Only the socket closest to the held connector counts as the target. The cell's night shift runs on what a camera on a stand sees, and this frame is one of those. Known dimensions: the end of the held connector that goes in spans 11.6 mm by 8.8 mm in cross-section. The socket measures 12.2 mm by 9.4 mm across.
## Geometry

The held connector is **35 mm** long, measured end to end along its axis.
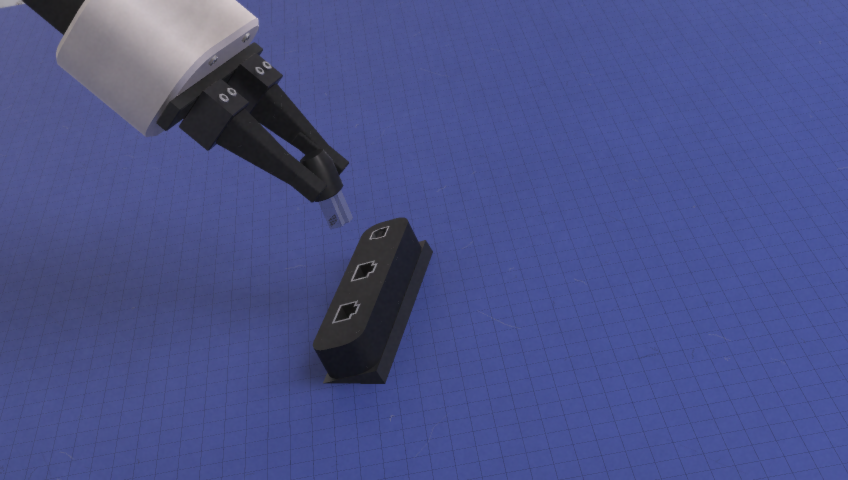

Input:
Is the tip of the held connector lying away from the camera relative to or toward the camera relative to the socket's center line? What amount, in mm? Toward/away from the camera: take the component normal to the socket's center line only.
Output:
Away, 0.4 mm
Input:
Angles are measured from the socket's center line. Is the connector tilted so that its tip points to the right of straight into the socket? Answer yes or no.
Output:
no
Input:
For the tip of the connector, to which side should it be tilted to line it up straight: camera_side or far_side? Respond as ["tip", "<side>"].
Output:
["tip", "far_side"]
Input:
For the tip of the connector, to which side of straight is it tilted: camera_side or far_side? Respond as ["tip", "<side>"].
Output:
["tip", "camera_side"]
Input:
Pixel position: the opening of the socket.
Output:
(362, 271)
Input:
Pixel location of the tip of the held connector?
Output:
(341, 223)
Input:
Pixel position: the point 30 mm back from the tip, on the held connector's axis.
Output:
(315, 164)
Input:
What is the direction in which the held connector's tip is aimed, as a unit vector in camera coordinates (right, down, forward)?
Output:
[0.36, 0.88, 0.30]
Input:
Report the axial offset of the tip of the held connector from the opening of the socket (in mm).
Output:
26.5 mm
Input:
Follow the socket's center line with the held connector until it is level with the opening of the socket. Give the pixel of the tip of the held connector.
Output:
(365, 269)
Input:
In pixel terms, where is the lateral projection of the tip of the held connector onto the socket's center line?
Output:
(338, 224)
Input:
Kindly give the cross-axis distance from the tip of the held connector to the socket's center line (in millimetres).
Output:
1.4 mm
